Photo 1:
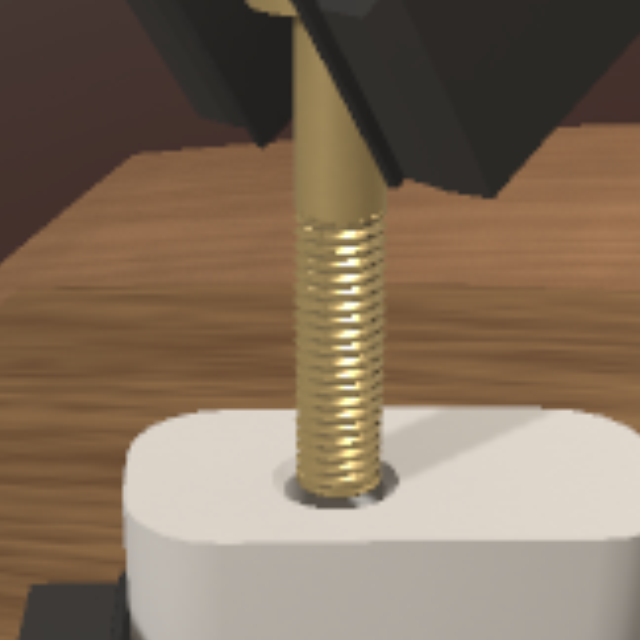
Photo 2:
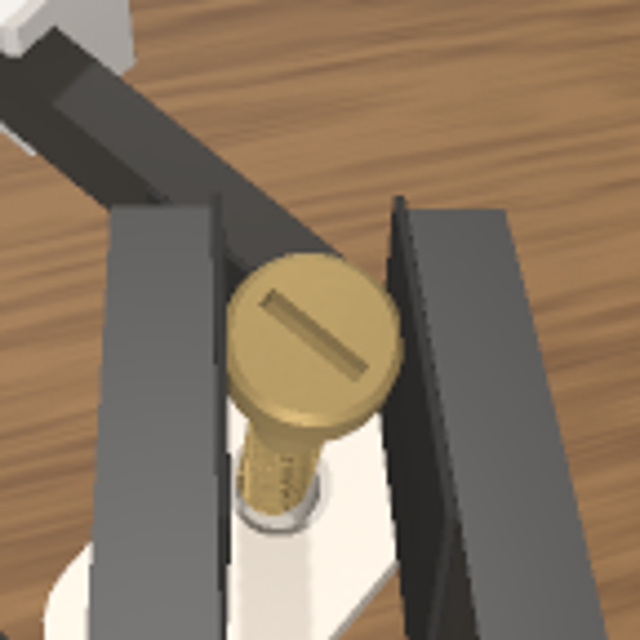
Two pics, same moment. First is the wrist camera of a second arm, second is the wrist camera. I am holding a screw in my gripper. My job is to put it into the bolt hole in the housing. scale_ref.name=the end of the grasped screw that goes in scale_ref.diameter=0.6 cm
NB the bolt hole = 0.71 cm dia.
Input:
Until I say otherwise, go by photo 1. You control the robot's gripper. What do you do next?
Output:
Move the screw 1 mm to the far side. Then push it straight in.
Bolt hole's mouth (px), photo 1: [335, 478]
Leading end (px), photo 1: [338, 479]
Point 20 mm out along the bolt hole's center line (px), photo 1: [339, 202]
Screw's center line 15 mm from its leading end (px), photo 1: [340, 274]
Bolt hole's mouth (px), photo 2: [278, 484]
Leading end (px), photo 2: [272, 481]
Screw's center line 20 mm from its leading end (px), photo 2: [291, 414]
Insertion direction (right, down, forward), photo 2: [0.00, 0.29, 0.96]
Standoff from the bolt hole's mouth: 0 mm
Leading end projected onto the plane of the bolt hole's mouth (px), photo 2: [272, 481]
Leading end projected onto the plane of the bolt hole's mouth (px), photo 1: [338, 482]
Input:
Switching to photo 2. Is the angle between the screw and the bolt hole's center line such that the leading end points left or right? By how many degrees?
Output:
1 degree left
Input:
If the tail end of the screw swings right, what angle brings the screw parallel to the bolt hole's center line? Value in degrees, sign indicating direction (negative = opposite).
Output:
-1
